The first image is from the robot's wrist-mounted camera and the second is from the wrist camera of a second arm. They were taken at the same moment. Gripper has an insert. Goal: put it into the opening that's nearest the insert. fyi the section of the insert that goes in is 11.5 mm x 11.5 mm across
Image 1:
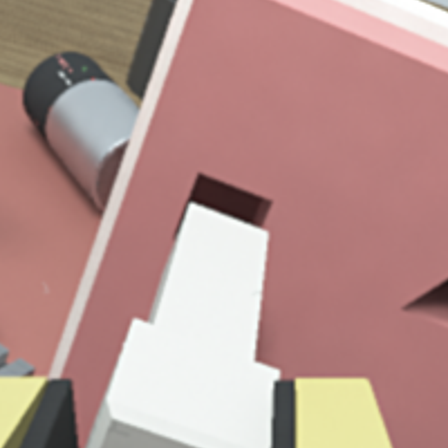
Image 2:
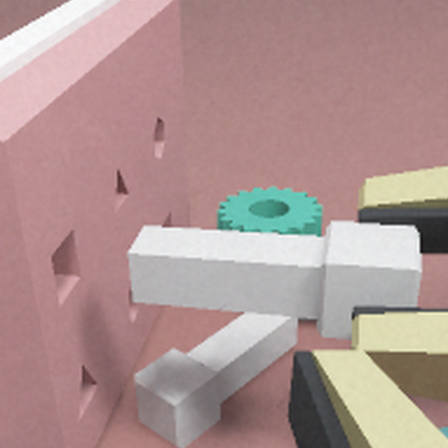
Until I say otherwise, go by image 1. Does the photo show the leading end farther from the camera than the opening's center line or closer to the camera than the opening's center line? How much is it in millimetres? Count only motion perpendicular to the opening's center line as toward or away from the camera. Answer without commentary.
Closer, 2.7 mm
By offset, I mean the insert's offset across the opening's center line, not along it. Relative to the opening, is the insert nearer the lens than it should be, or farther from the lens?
Nearer
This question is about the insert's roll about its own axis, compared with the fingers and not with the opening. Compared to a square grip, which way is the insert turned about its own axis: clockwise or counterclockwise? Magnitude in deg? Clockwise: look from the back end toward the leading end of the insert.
Clockwise, 22°
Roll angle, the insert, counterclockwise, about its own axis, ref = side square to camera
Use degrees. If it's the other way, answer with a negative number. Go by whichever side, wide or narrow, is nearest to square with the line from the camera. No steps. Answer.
-9
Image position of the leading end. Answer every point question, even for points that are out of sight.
(215, 252)
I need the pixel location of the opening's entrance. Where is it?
(222, 220)
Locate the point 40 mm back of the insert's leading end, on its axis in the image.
(179, 417)
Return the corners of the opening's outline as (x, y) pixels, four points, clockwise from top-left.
(198, 172), (273, 201), (244, 267), (172, 239)
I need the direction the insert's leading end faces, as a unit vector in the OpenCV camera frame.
[0.05, -0.47, 0.88]
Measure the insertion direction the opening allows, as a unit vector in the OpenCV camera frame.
[0.05, -0.47, 0.88]
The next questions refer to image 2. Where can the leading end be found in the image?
(138, 263)
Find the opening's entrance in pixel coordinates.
(66, 267)
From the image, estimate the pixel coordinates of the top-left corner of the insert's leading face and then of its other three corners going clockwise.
(144, 225), (148, 272), (133, 301), (127, 253)
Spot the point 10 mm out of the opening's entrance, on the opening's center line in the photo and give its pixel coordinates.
(110, 270)
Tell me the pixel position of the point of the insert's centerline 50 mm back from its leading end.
(396, 283)
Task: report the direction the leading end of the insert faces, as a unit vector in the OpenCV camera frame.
[-0.95, -0.08, 0.29]
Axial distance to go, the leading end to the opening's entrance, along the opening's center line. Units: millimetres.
16.7 mm
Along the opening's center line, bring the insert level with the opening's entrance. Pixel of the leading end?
(64, 257)
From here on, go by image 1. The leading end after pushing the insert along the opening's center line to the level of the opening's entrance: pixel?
(225, 205)
